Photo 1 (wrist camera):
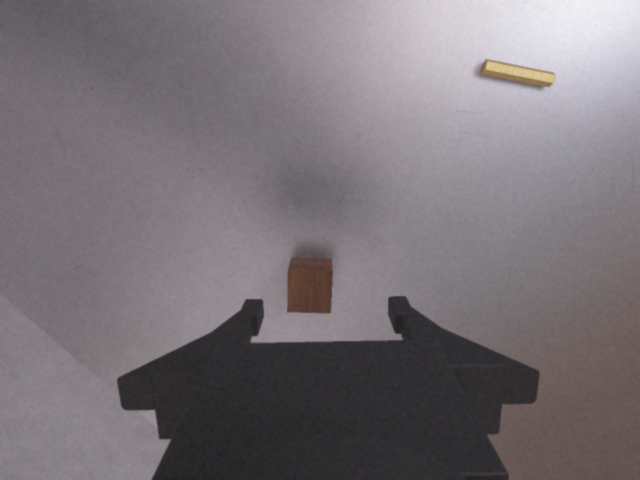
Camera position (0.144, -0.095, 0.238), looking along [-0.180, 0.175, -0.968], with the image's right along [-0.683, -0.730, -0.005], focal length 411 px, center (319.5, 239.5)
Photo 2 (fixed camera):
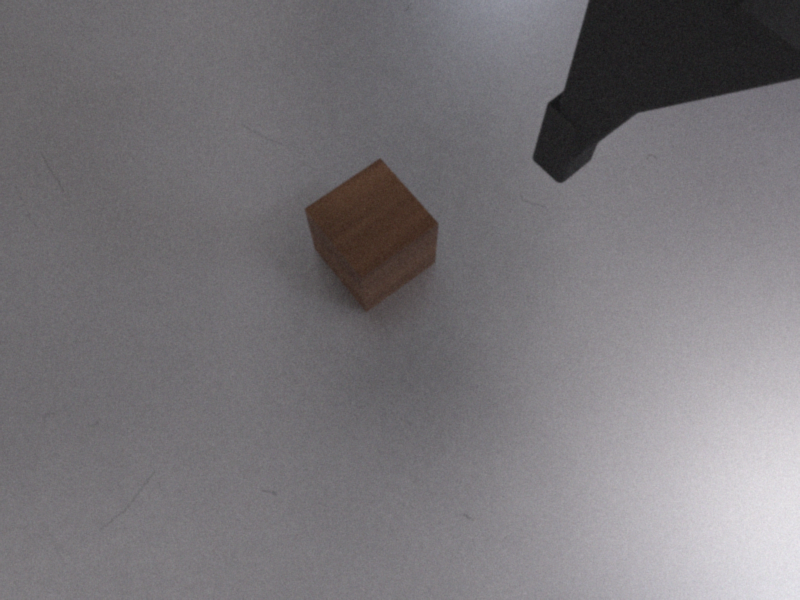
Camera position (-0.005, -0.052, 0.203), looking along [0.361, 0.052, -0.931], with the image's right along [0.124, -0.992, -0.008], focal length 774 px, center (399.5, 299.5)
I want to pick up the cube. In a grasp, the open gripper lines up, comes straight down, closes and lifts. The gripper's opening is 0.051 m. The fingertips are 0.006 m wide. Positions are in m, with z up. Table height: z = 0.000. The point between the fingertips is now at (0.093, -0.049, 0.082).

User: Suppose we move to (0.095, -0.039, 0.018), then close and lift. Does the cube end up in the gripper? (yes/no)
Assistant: yes

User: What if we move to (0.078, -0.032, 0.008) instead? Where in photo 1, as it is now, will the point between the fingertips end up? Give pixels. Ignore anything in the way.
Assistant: (320, 292)

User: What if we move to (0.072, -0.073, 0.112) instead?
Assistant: (420, 339)

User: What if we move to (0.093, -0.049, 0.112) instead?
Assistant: (326, 342)

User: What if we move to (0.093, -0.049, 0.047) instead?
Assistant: (325, 278)

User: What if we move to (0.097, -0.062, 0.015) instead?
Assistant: (336, 238)

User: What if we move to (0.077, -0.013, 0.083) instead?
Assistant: (289, 387)

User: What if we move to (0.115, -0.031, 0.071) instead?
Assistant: (261, 288)
